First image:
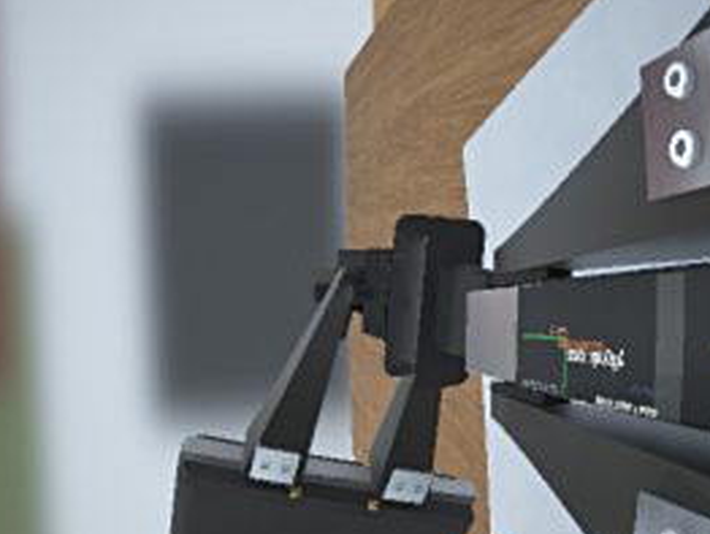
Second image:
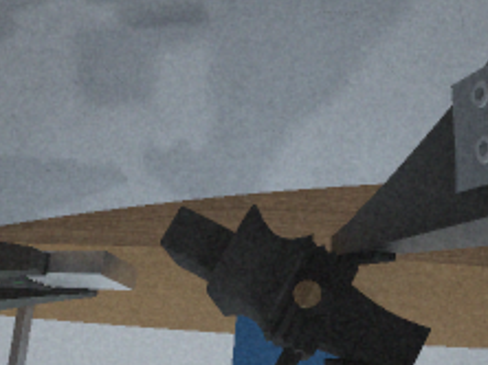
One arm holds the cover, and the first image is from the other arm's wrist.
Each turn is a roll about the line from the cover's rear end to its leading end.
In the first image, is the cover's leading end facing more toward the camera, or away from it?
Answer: toward
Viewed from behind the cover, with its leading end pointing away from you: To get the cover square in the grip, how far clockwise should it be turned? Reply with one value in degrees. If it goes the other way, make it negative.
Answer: -10.6
